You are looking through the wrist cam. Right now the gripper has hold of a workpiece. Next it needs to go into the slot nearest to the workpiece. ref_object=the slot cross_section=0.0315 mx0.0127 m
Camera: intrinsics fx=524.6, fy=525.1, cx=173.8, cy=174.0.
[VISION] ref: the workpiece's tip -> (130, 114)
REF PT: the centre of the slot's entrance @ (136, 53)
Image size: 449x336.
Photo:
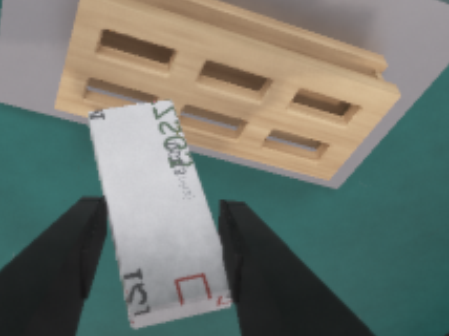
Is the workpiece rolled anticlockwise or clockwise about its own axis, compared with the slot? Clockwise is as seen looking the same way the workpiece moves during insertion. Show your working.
Across its tip, its midline runs from (91, 120) to (168, 109)
Matched to the slot, that would run from (92, 112) to (166, 117)
So it's rolled about 17° anticlockwise
So: Anticlockwise
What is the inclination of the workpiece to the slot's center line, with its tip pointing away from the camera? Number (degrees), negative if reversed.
-5
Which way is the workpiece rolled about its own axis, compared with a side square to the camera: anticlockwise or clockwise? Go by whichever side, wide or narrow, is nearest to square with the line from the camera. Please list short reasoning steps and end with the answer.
Across its tip, its midline runs from (91, 120) to (168, 109)
Square to the camera, that would run from (92, 125) to (168, 104)
So it's rolled about 9° clockwise
So: Clockwise
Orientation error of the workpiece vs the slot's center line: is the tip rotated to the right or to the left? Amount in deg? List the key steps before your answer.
Tip at (130, 114)
50 mm back along its center line: (162, 230)
If it were straight, that would be at (119, 224)
The difference has a component of 44.0 px to the right
At about 3.26 px/mm, that's 44.0 / 3.26 = 13.5 mm
Its rear end leans asin(13.5 / 50) = 16° that way, so its tip points to the left
So: 16° left
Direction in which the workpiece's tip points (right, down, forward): [-0.25, -0.79, 0.56]
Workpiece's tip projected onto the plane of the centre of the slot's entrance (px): (136, 53)
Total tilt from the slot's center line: 16°
